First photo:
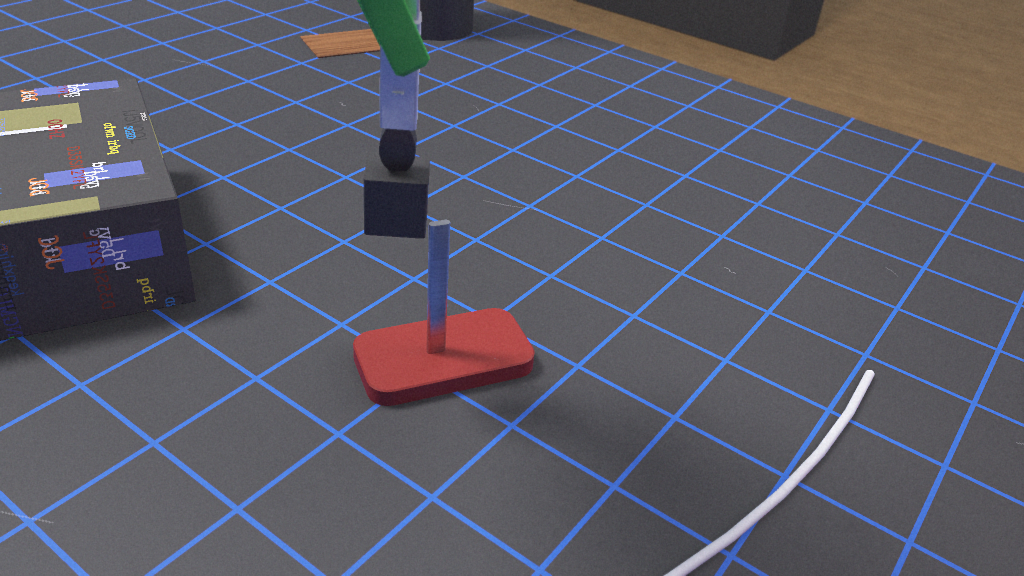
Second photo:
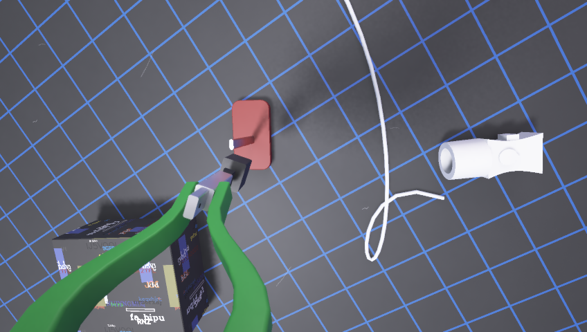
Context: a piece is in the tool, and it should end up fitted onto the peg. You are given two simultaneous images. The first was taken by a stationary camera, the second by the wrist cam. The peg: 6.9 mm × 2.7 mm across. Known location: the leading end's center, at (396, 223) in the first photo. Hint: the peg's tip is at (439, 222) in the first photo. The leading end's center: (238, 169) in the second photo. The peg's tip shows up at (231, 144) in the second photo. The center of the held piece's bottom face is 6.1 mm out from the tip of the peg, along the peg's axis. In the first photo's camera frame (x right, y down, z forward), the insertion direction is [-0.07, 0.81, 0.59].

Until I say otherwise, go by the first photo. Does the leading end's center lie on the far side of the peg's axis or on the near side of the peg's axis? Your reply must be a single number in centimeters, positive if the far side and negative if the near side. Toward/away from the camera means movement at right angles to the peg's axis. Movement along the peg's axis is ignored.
-1.05
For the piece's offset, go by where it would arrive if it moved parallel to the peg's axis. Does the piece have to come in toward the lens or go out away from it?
out
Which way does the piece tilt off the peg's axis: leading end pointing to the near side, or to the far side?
far side
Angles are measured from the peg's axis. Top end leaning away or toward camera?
toward
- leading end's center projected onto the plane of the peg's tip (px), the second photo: (241, 167)
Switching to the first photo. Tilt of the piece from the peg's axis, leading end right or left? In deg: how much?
left, 2 degrees
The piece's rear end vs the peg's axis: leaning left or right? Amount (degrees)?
right, 2 degrees
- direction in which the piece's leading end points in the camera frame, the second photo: [0.02, -0.17, 0.99]
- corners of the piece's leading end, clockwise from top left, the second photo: (232, 153), (252, 159), (244, 185), (224, 178)
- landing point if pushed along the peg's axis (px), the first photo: (396, 240)
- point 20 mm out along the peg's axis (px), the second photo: (219, 147)
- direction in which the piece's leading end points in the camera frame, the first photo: [-0.11, 0.74, 0.66]
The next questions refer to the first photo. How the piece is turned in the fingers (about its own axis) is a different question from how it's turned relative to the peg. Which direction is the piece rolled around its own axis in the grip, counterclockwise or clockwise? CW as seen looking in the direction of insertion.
clockwise
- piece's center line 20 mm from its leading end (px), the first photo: (397, 166)
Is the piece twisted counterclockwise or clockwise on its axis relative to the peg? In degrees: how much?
clockwise, 20 degrees
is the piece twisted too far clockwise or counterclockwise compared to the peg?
clockwise
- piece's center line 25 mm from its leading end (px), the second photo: (228, 177)
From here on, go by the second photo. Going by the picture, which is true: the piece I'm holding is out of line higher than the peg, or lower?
lower
